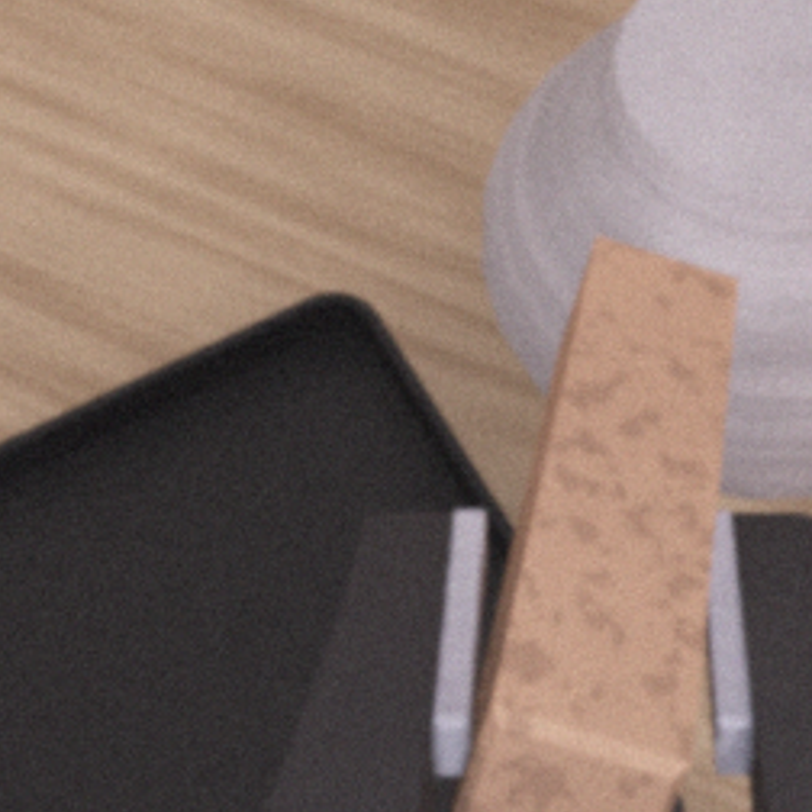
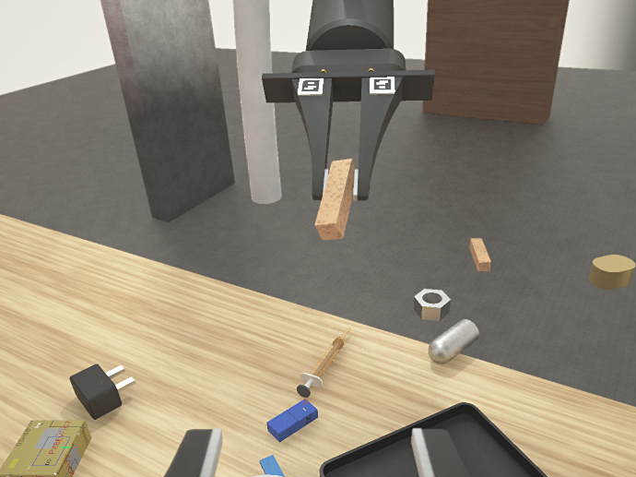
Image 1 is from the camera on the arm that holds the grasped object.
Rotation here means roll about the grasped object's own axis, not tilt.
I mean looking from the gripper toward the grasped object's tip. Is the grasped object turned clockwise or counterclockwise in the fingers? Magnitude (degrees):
clockwise, 16°

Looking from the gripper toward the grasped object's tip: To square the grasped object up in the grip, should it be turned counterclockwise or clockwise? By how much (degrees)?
counterclockwise, 16°
